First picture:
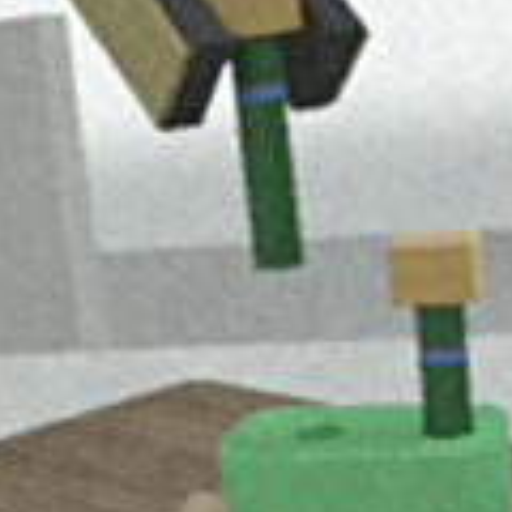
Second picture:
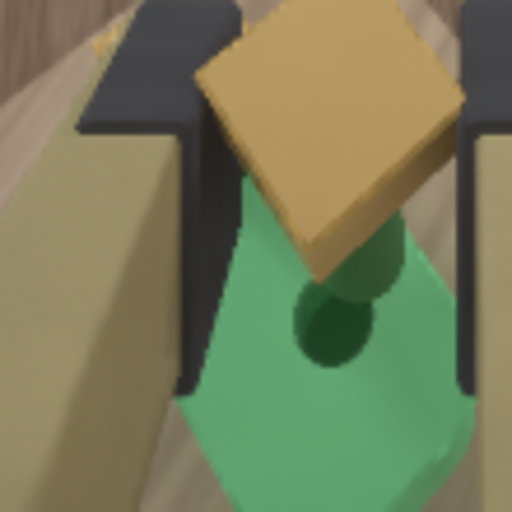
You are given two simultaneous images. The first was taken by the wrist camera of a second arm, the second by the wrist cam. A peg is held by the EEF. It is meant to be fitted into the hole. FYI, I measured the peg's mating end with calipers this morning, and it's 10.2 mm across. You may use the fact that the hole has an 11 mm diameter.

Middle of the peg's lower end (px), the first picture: (279,266)

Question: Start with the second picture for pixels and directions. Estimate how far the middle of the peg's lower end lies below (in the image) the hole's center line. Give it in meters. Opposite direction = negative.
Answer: -0.0005
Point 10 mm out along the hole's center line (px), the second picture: (327,301)
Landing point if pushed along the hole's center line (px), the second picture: (377,312)
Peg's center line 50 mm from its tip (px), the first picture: (249,15)
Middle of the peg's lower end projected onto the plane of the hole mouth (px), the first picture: (297,440)
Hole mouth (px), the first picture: (319,432)

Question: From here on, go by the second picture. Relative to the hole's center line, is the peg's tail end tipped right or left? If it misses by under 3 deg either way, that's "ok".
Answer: ok

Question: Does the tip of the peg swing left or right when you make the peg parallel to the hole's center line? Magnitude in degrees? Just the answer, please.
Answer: Right, 0.8 deg
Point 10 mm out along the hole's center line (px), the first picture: (314,386)
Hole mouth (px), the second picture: (333,316)
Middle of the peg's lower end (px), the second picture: (361,250)
